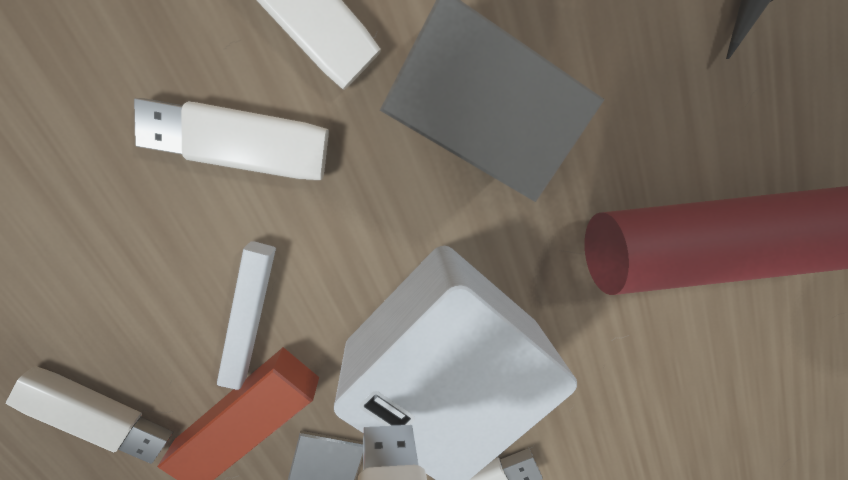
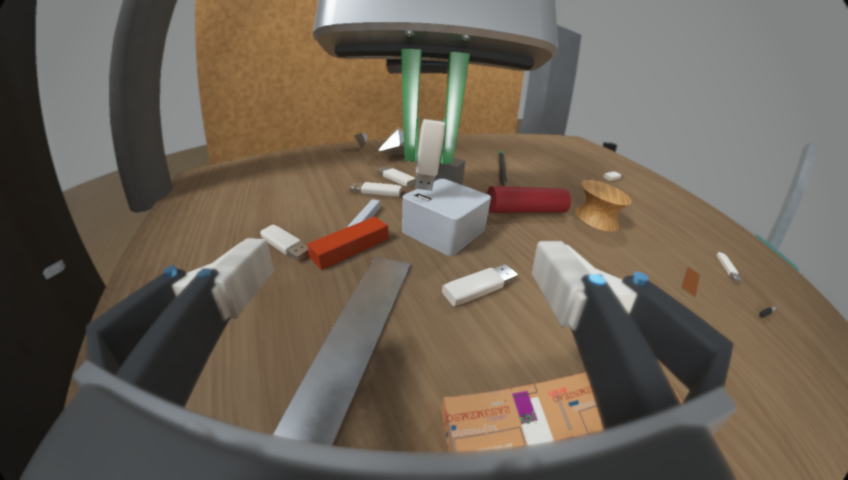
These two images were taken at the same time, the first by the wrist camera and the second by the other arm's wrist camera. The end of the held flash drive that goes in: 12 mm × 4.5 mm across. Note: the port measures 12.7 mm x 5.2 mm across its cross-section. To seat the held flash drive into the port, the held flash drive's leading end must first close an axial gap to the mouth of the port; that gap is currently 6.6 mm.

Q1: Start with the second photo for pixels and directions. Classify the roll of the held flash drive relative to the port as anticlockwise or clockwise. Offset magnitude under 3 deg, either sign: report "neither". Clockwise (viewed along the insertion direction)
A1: anticlockwise
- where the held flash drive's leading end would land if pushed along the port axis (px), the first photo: (387, 412)

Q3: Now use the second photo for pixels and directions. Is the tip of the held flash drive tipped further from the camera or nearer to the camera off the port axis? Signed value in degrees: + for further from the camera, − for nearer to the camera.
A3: 2.7

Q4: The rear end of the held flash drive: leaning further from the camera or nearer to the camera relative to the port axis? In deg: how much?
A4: 2.7 deg nearer
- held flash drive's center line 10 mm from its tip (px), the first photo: (390, 468)
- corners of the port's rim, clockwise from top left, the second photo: (413, 195), (418, 193), (432, 198), (427, 201)
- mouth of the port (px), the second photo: (423, 197)
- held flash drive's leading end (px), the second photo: (423, 188)
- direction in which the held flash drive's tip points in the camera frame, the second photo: [-0.14, 0.79, 0.59]
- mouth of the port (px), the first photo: (387, 412)
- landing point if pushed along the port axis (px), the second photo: (423, 197)
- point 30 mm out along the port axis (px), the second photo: (425, 156)
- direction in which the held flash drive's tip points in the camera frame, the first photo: [-0.12, -0.37, 0.92]
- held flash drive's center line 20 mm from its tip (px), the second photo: (427, 161)

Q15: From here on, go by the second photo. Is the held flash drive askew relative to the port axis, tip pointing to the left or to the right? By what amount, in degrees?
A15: 4.4 deg left

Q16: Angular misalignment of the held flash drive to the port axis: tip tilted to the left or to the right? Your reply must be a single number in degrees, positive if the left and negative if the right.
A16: 4.4
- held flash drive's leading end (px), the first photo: (387, 431)
